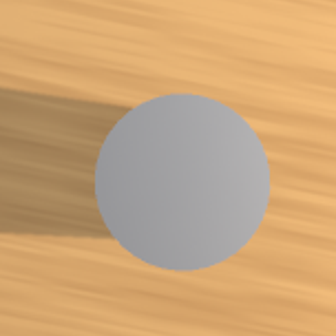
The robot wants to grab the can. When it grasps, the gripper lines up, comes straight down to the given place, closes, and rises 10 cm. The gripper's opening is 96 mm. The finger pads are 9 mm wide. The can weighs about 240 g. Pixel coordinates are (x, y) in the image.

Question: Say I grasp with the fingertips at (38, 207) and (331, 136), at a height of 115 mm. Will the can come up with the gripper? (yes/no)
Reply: yes
